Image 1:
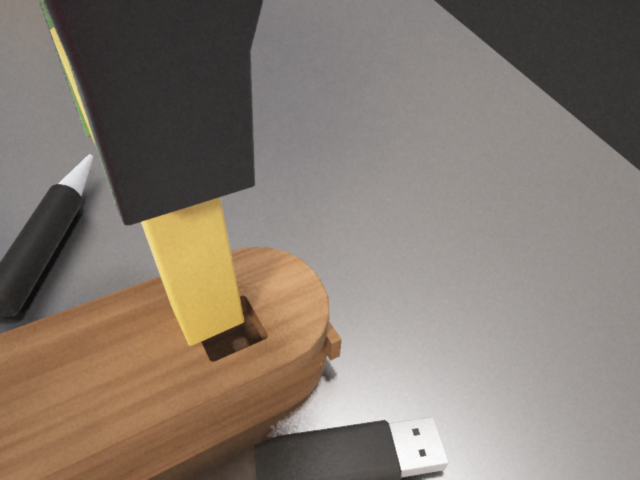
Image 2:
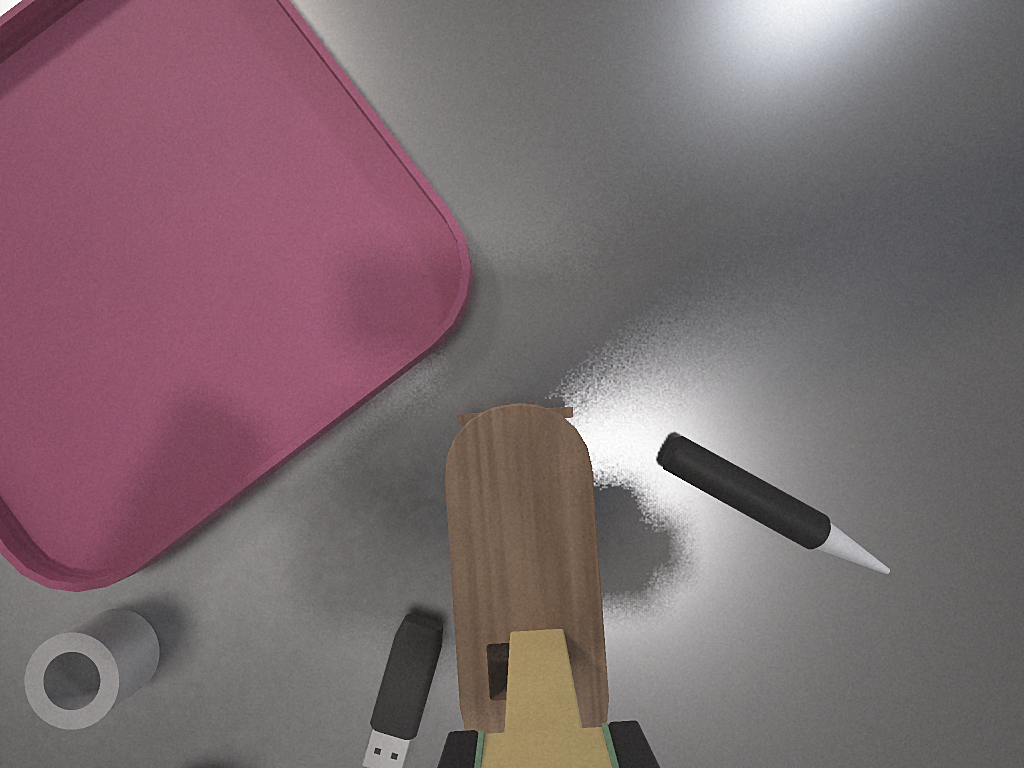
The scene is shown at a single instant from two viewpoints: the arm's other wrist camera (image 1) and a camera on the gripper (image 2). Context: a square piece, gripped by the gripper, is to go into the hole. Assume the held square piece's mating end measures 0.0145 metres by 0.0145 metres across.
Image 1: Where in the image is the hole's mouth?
(228, 326)
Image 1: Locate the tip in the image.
(207, 312)
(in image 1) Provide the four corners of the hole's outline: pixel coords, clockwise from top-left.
(189, 316), (244, 294), (269, 337), (211, 363)
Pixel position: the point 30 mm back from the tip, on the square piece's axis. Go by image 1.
(183, 229)
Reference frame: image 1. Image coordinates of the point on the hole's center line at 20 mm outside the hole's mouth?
(220, 274)
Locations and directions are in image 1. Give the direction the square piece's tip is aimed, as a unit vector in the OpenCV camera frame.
[0.00, 0.69, 0.73]
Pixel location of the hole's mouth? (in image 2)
(516, 670)
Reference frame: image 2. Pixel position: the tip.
(538, 657)
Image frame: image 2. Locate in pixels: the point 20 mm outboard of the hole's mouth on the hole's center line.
(515, 715)
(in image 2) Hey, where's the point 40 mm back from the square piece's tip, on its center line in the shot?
(544, 752)
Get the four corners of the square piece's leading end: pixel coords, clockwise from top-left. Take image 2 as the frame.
(509, 631), (563, 628), (567, 684), (513, 687)
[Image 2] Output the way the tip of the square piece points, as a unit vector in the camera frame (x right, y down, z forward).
[0.02, 0.06, 1.00]
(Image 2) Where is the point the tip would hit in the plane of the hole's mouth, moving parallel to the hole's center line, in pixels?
(538, 657)
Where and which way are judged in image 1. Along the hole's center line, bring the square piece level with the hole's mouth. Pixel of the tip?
(207, 313)
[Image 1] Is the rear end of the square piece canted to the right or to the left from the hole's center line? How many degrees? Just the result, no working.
left, 2 deg
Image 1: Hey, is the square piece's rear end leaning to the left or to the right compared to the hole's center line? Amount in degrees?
left, 2 deg
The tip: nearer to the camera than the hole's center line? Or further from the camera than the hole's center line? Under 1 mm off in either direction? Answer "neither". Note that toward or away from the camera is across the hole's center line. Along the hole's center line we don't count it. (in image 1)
further
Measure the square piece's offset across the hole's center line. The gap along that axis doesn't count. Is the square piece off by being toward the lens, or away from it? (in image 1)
Away from the lens, 5.4 mm.
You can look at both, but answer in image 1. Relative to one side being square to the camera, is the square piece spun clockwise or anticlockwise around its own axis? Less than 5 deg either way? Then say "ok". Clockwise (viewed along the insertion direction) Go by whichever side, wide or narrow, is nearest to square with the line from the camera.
anticlockwise
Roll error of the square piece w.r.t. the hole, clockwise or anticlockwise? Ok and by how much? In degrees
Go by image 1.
0 deg
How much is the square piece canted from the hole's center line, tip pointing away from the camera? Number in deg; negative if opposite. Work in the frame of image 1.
+1
